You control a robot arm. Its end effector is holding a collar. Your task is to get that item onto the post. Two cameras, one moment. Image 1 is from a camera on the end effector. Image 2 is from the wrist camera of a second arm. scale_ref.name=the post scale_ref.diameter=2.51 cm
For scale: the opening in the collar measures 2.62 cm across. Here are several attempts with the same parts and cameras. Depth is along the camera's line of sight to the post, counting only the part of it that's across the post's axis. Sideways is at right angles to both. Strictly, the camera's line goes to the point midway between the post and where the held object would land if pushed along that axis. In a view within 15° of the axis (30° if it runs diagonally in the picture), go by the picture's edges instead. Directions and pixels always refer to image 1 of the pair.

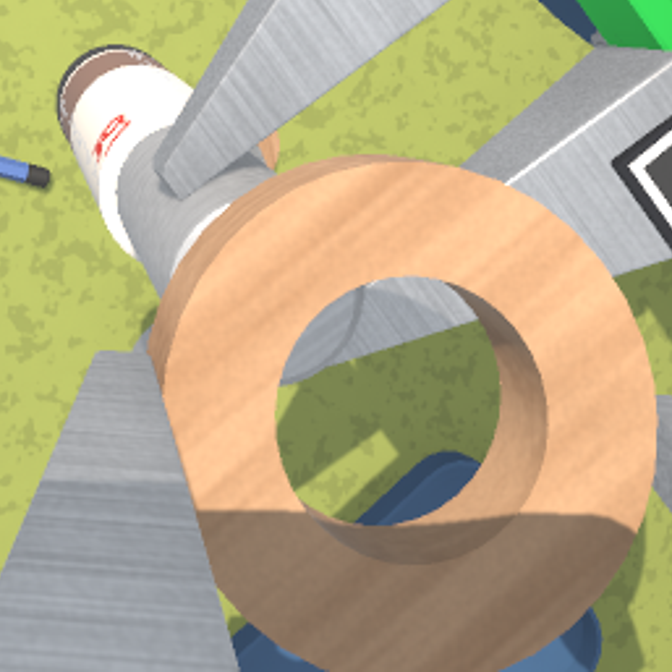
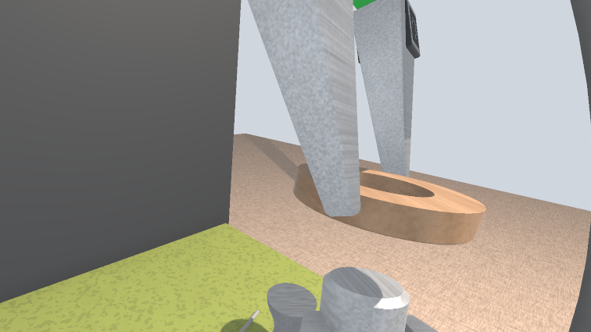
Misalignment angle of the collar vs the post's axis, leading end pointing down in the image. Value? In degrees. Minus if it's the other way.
8
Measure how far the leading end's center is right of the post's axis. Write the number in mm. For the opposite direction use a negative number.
2.9
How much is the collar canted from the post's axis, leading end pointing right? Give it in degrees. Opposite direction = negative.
-3

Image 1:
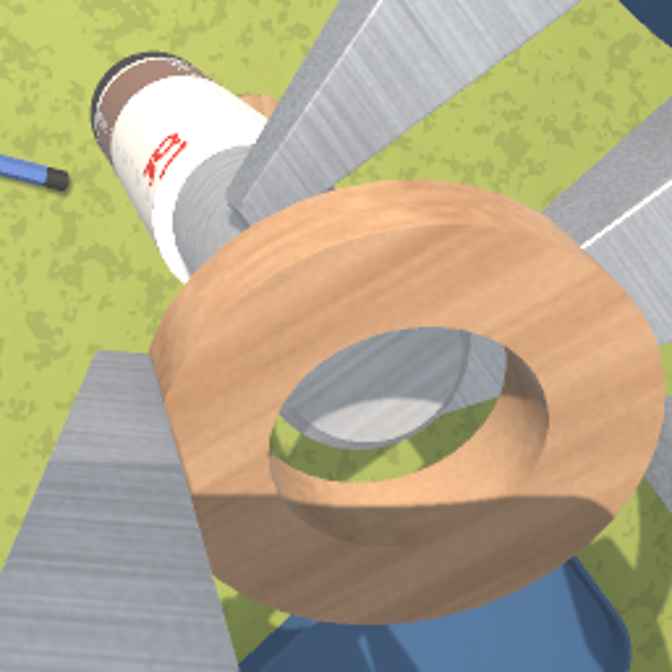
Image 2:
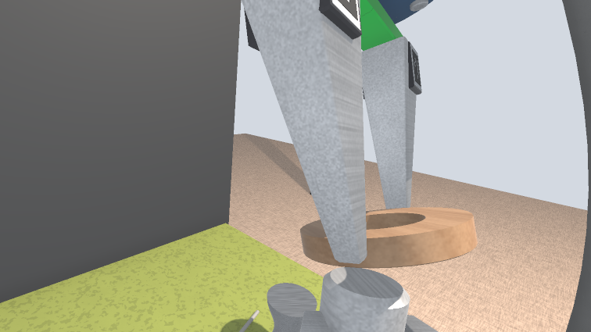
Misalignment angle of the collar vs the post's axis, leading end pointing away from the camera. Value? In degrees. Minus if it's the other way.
-12
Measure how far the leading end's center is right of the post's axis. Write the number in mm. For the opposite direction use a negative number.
-1.7

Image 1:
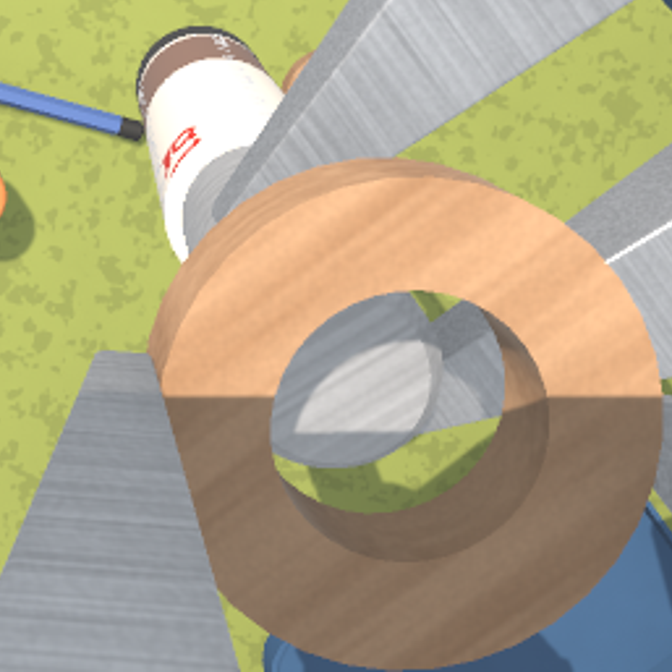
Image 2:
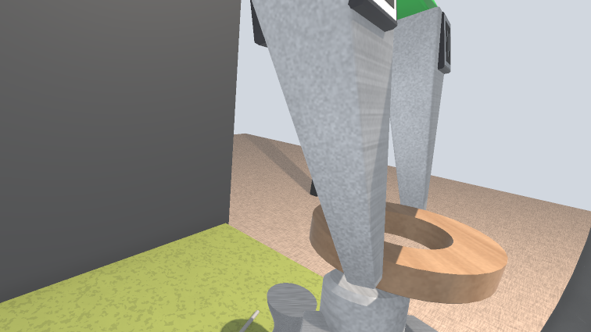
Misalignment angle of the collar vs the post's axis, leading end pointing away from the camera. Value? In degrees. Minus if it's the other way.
1
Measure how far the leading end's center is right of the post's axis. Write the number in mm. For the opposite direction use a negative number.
3.5
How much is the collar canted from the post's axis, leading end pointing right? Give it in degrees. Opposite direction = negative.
-8

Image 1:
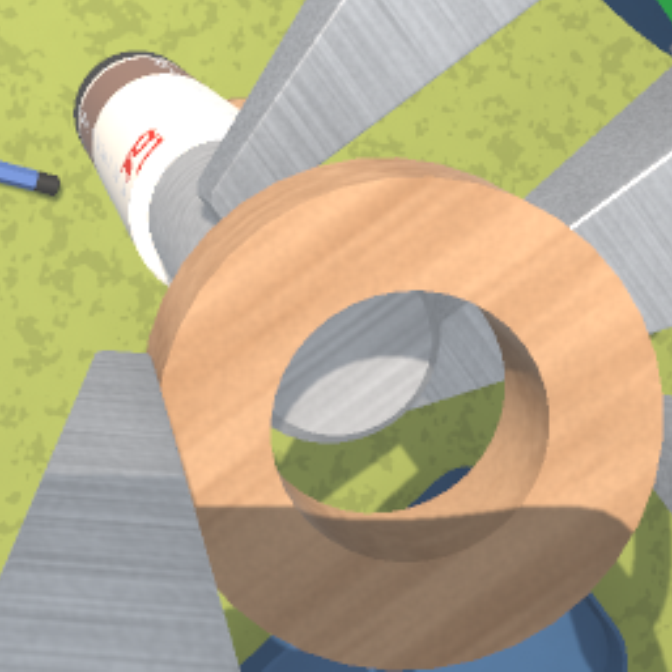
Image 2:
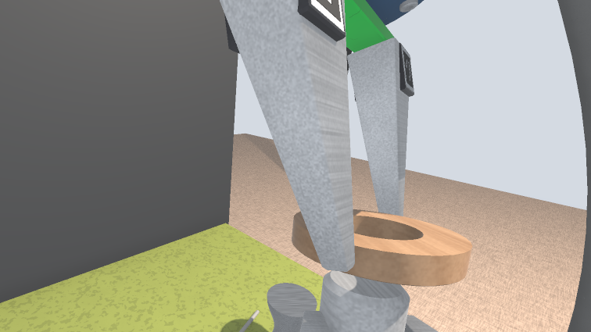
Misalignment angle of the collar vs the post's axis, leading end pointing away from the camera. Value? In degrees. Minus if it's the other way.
0
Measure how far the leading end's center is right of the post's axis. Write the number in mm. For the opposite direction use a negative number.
0.0
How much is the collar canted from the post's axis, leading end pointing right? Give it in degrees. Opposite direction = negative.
0
